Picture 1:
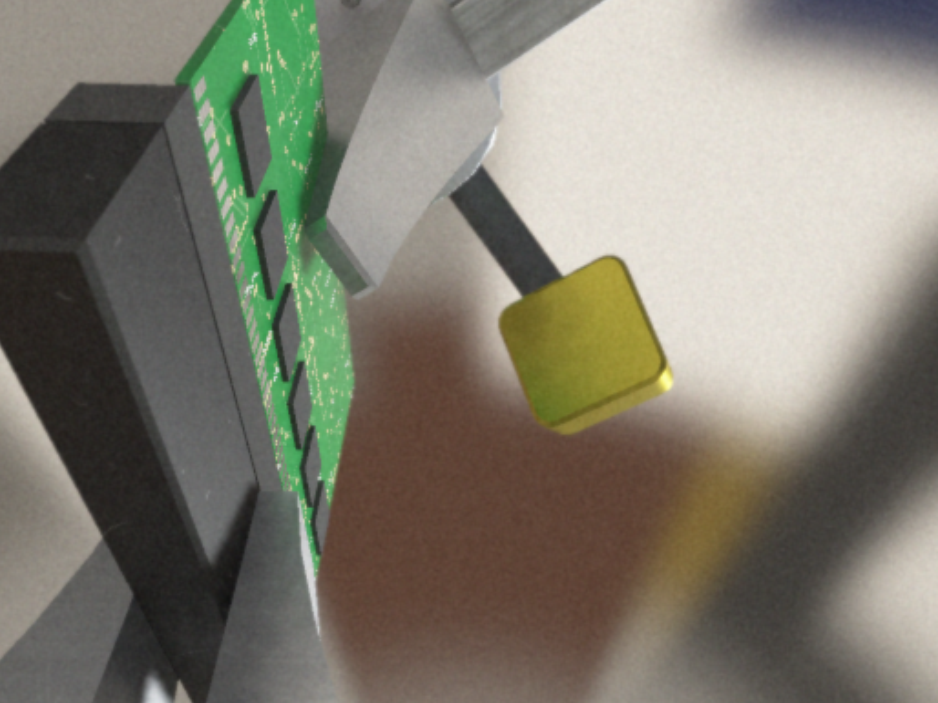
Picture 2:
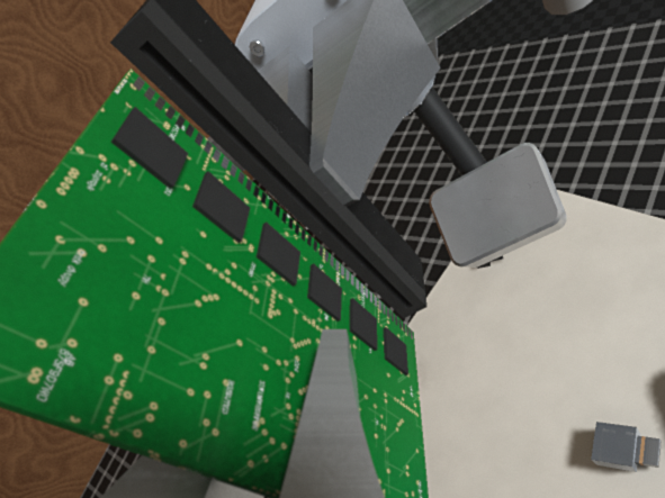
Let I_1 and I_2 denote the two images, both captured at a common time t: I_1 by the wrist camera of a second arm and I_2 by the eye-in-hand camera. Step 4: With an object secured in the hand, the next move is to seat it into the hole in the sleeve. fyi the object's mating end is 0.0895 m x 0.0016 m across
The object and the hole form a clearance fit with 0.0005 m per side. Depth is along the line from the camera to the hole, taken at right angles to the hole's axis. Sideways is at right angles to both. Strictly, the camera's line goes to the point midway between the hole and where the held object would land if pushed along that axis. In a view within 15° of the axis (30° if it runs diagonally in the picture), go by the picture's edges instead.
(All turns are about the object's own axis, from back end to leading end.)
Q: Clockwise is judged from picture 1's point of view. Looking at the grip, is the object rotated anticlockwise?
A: no
